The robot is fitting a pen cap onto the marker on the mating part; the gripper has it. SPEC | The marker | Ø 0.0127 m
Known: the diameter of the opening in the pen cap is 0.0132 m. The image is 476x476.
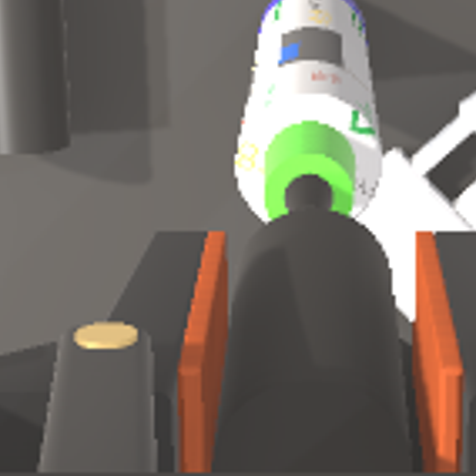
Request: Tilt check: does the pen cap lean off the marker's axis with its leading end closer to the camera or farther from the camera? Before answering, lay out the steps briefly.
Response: Leading end at (314, 281)
30 mm back along its center line: (312, 401)
If it were straight, that would be at (312, 381)
The difference has a component of 20.1 px farther from the camera
At about 10.36 px/mm, that's 20.1 / 10.36 = 1.9 mm
Its rear end leans asin(1.9 / 30) = 4° that way, so its leading end points closer to the camera
Final answer: closer
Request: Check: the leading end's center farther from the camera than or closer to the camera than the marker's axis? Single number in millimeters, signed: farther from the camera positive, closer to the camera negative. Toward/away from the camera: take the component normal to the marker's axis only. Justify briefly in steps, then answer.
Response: Leading end at (314, 281), marker at (308, 220)
Gap along the axis ≈ 26.1 mm
Pushed straight on, it lands at (314, 216)
Its miss has a component of 4.1 px closer to the camera
Scale that way ≈ 8.02 px/mm
Offset = 4.1 / 8.02 = 0.5 mm
Final answer: -0.5
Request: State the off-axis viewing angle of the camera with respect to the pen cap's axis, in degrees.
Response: 21
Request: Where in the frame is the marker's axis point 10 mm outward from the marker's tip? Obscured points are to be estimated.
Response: (307, 244)
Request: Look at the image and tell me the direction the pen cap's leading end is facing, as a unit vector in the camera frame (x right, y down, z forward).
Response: [0.00, -0.37, 0.93]
